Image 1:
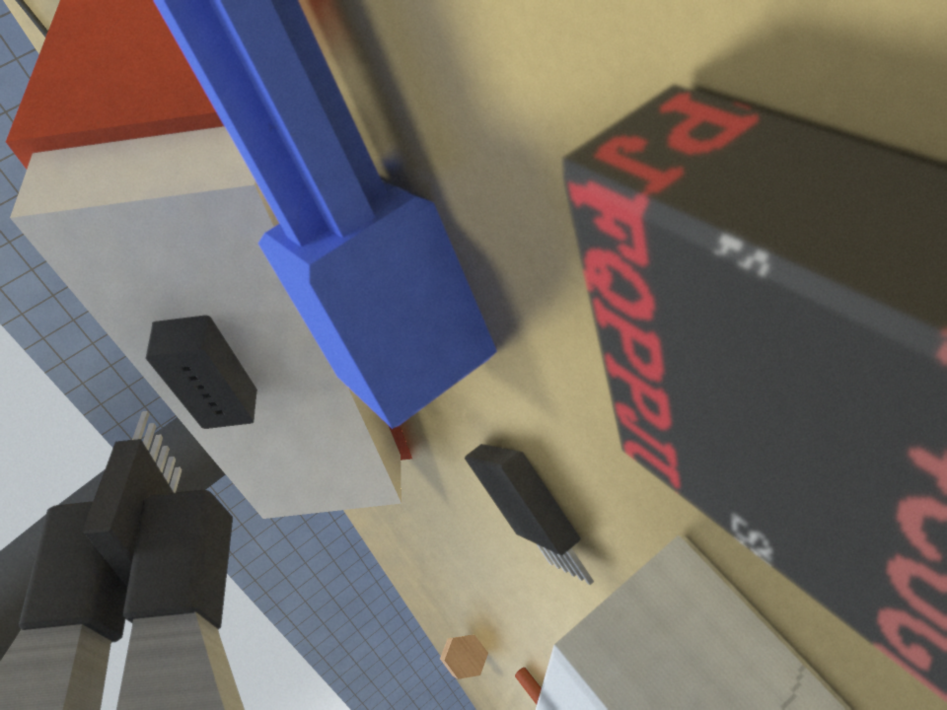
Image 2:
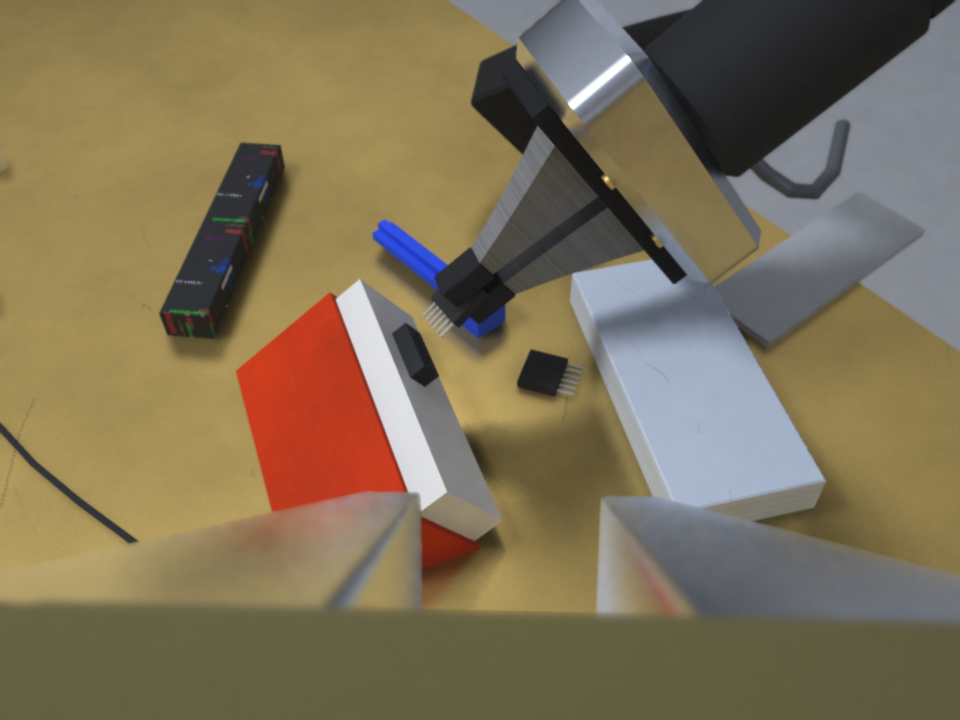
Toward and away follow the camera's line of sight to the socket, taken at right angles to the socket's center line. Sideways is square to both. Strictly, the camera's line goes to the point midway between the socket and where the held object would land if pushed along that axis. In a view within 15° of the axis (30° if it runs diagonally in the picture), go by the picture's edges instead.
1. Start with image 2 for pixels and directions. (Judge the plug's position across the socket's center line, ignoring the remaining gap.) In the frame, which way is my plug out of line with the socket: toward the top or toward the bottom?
top
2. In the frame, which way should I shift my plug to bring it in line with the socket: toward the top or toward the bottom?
bottom
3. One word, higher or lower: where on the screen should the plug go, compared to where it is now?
lower
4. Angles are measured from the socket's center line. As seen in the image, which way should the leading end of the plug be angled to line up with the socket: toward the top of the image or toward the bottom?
top
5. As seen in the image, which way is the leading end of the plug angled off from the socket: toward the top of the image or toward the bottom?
bottom
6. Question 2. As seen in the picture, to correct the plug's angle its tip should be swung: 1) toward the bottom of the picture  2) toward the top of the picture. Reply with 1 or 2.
2
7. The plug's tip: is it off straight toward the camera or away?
Toward, by 8°.
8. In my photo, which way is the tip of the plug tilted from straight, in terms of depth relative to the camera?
Toward the camera
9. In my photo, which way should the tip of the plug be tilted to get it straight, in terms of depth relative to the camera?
Away from the camera
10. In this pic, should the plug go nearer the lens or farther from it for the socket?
Farther
